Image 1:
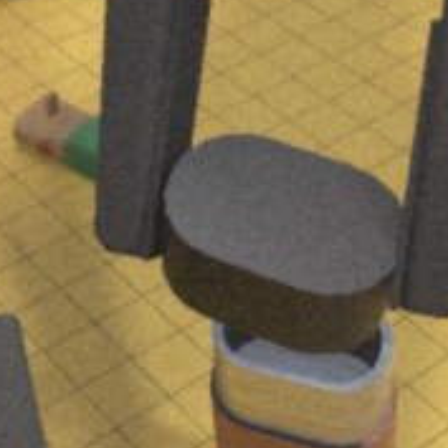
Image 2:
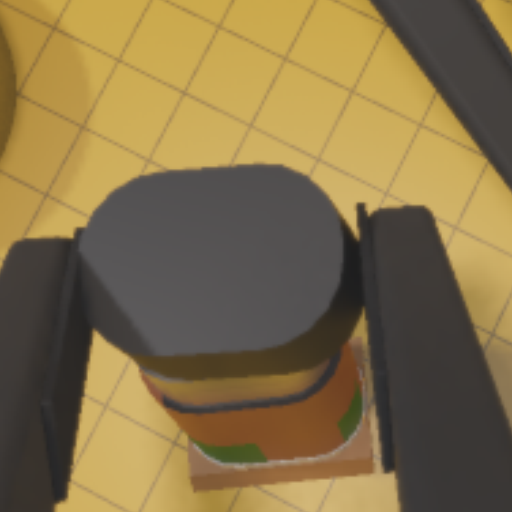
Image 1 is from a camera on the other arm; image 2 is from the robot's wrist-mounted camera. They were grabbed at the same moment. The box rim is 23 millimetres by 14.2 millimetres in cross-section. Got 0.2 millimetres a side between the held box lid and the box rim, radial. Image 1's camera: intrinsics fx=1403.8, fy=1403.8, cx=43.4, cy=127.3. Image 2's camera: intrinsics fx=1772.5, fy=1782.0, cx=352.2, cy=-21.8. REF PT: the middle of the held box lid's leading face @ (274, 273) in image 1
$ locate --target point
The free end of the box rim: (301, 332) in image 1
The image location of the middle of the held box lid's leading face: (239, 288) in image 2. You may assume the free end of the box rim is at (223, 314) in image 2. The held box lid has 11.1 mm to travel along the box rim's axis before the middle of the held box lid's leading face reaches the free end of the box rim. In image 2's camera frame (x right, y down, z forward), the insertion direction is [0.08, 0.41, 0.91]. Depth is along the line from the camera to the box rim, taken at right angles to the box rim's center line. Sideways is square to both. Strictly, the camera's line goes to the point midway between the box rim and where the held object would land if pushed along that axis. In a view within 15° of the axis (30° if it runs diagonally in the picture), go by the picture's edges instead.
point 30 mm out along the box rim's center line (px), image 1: (298, 181)
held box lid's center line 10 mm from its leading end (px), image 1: (282, 225)
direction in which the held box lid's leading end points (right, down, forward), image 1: [0.03, 0.65, 0.76]
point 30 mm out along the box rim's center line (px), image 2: (180, 240)
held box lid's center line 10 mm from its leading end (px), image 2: (215, 265)
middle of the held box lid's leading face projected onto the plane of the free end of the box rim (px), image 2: (252, 313)
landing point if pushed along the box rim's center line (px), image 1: (276, 325)
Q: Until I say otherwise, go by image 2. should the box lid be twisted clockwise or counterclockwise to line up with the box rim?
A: counterclockwise
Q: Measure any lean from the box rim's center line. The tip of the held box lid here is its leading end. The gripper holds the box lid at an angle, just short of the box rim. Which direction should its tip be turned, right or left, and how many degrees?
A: Left, 6 degrees
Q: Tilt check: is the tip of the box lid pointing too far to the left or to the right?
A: right
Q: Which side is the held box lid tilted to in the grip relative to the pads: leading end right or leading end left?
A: right
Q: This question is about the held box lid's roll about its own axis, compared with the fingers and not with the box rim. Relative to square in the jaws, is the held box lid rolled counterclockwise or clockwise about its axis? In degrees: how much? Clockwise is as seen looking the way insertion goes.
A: clockwise, 4°
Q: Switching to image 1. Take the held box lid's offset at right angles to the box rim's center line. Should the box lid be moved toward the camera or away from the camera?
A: toward the camera
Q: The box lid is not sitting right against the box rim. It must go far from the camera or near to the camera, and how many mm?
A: Near to the camera, by 1.2 mm.
